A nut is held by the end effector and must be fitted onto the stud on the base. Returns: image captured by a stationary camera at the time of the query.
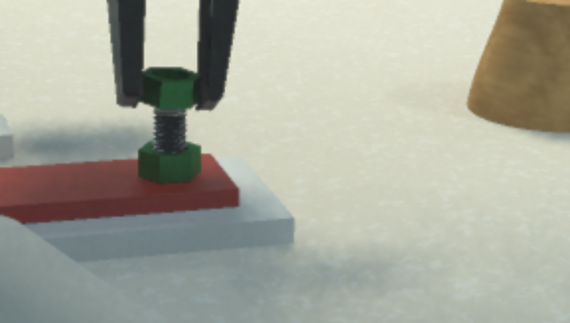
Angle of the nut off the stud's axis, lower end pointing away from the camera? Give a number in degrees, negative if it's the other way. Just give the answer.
1
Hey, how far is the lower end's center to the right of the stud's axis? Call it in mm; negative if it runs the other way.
-0.2
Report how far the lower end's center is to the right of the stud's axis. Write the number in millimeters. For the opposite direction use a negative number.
-0.2
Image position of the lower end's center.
(168, 102)
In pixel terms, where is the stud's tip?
(169, 109)
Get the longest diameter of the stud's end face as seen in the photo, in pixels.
33 px
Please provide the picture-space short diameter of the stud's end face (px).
9 px
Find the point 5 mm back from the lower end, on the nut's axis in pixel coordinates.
(170, 81)
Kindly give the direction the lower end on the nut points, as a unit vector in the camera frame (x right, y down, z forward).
[-0.11, 0.97, 0.22]
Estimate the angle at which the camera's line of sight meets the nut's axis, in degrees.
74°
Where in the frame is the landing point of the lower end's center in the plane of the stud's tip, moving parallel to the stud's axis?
(168, 108)
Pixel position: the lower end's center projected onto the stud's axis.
(169, 102)
